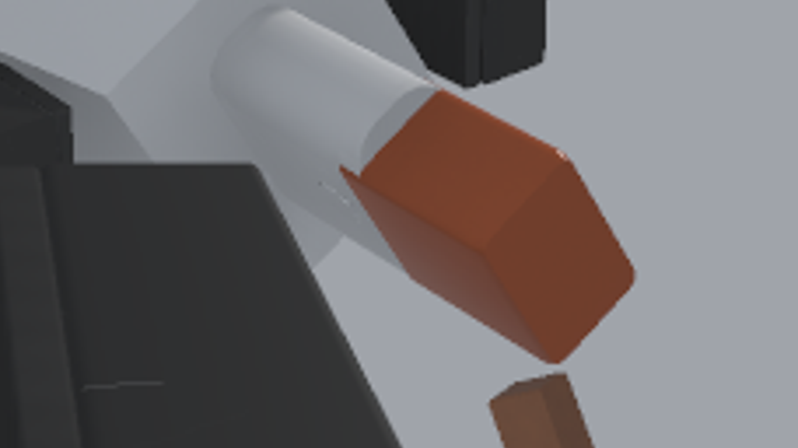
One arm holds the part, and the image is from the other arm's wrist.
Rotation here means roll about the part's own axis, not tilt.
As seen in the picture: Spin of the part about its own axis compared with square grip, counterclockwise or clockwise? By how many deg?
Counterclockwise, 31°
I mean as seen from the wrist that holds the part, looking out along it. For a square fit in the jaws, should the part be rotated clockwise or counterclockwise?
Counterclockwise
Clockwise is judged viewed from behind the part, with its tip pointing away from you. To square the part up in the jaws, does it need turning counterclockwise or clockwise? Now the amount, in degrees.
Counterclockwise, 31°
